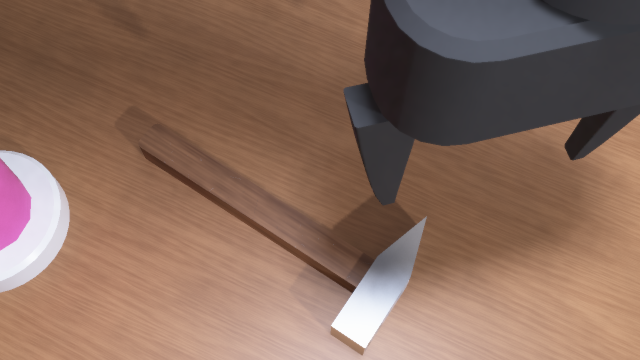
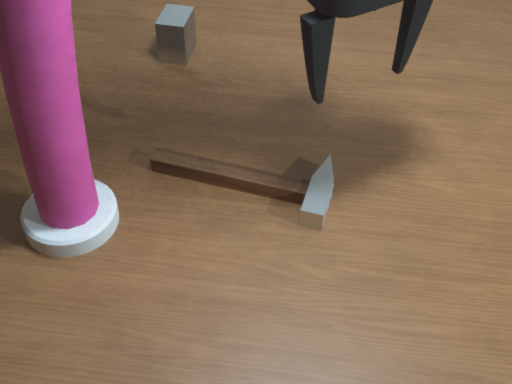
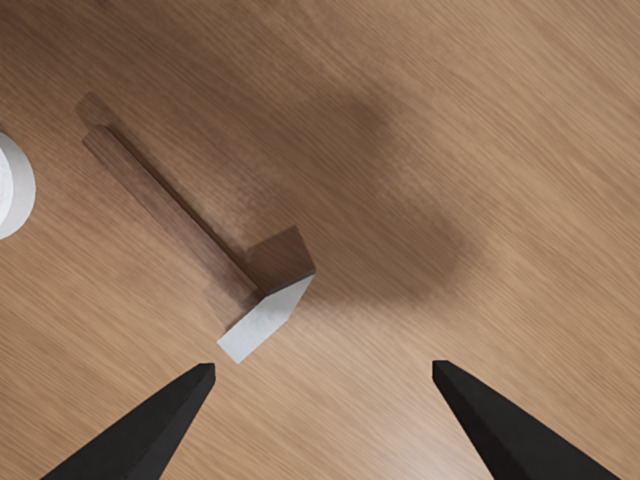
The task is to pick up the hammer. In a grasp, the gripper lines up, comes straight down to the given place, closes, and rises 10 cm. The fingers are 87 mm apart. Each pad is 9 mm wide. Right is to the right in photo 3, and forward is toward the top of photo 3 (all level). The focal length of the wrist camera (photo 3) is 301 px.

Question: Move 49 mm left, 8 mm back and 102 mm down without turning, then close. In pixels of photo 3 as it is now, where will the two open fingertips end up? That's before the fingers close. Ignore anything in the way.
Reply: [198, 309] and [315, 307]

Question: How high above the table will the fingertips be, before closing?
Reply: 17 mm

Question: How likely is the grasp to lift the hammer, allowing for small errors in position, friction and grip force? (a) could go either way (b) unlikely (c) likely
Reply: a
